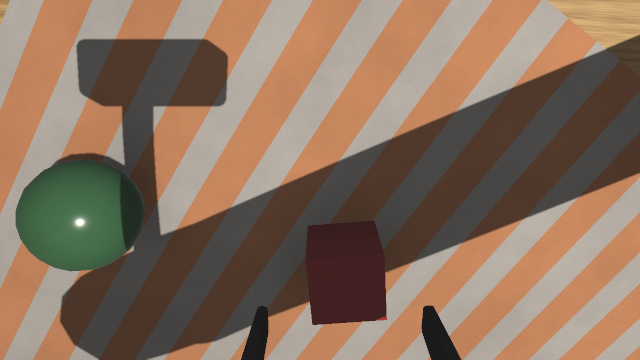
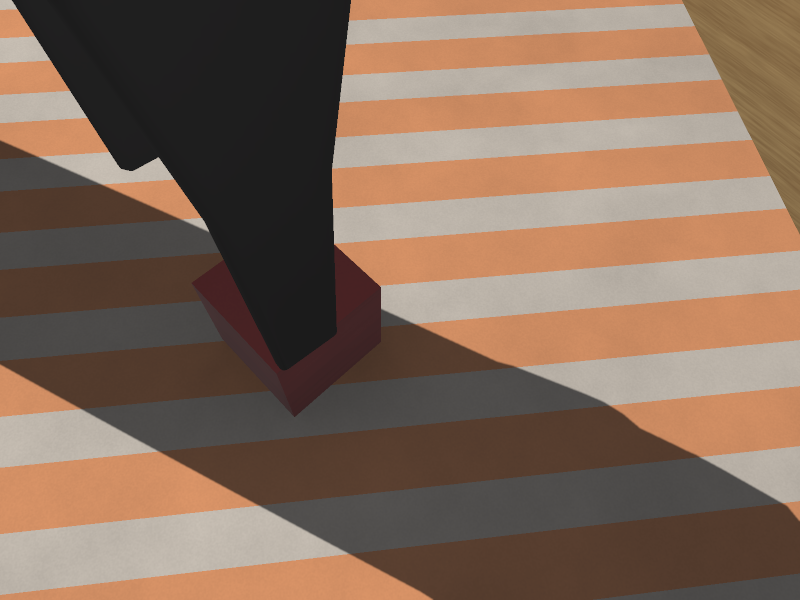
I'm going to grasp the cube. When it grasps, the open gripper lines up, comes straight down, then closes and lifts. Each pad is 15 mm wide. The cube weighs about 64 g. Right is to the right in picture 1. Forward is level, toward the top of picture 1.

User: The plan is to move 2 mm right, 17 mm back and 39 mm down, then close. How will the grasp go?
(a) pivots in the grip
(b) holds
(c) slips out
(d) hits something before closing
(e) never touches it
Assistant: e

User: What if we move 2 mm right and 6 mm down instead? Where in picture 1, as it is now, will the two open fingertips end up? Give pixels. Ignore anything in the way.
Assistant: (275, 309) and (424, 309)

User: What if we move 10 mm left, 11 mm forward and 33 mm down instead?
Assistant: (255, 256) and (388, 256)

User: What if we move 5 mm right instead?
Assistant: (280, 318) and (435, 317)
